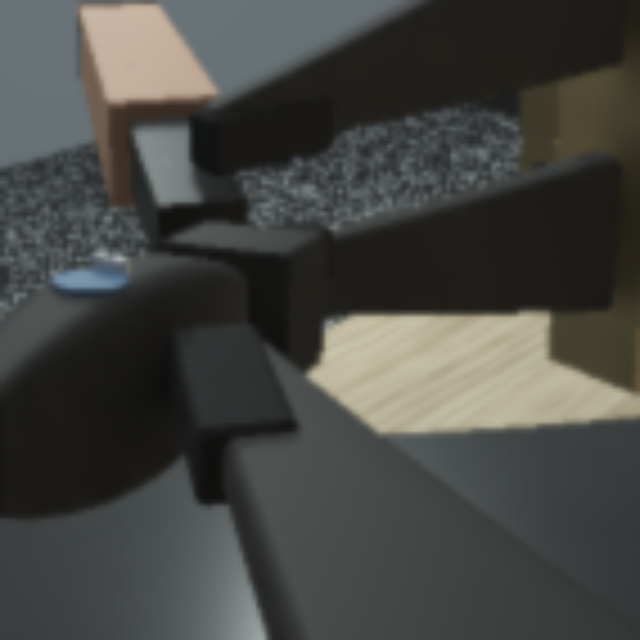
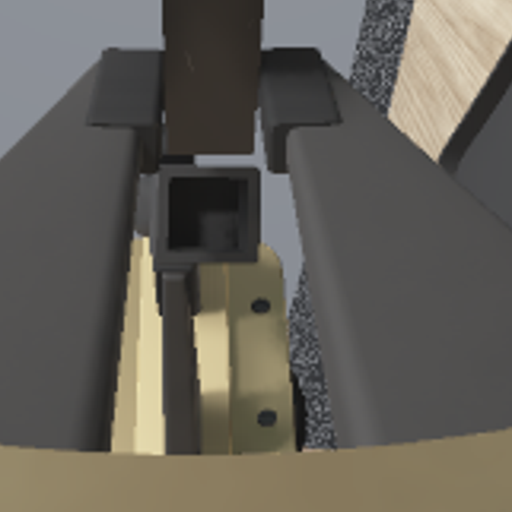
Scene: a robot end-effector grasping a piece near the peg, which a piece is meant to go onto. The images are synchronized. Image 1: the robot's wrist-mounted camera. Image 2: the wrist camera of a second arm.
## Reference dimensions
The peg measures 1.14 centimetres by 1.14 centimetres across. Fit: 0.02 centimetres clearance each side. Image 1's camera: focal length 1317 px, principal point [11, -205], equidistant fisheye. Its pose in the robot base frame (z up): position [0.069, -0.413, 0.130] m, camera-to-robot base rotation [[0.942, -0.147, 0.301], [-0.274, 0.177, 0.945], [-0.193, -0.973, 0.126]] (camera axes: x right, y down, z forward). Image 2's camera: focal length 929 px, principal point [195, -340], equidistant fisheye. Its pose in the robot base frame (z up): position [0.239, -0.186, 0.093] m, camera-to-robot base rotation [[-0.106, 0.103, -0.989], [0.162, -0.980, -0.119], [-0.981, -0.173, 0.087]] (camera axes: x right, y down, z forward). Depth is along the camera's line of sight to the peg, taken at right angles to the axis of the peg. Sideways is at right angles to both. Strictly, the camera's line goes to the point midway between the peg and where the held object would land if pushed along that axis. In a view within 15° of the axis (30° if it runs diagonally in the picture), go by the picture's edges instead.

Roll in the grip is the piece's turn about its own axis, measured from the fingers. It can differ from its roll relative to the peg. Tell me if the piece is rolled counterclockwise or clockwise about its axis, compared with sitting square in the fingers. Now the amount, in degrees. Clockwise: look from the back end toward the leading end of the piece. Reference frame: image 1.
Clockwise, 2.8°

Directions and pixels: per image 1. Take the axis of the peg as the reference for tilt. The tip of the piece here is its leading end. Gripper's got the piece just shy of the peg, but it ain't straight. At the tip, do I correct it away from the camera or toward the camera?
Toward

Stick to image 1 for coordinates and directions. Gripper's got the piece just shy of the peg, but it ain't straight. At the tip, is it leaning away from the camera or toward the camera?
Away

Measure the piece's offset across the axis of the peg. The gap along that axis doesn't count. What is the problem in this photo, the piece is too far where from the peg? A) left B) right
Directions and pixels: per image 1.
B

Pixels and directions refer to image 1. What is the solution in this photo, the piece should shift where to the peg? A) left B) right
A

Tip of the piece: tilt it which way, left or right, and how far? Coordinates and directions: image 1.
28.6° to the left
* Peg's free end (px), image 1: [204, 244]
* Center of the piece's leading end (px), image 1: [262, 293]
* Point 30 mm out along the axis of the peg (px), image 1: [243, 337]
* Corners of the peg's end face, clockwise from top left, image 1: [158, 204], [248, 198], [249, 282], [160, 288]
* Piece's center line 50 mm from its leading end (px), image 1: [7, 433]
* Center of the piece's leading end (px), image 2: [208, 215]
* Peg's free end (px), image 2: [209, 123]
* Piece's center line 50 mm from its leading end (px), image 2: [177, 204]
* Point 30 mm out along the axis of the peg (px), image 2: [207, 231]
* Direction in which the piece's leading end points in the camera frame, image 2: [0.11, -0.53, -0.84]
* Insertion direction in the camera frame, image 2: [0.00, -0.92, -0.40]
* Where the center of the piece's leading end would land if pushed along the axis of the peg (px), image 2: [209, 145]
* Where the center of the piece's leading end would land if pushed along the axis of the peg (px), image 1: [236, 241]
